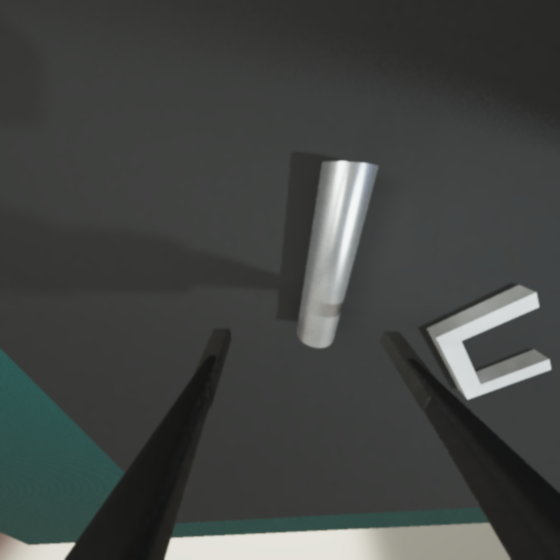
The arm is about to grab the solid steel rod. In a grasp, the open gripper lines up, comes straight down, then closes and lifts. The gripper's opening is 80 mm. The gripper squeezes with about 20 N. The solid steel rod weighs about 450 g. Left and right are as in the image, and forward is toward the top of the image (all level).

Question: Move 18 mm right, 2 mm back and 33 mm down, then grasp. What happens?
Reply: It's held firmly, and lifts cleanly.

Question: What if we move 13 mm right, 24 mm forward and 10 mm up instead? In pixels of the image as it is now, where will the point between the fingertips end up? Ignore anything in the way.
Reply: (342, 308)

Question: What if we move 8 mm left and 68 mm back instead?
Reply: (288, 412)

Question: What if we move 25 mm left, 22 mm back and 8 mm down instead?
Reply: (262, 354)

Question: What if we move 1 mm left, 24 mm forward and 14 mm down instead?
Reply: (303, 283)

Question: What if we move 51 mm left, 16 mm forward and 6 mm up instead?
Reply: (200, 319)

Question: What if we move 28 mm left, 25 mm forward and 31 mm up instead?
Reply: (238, 343)
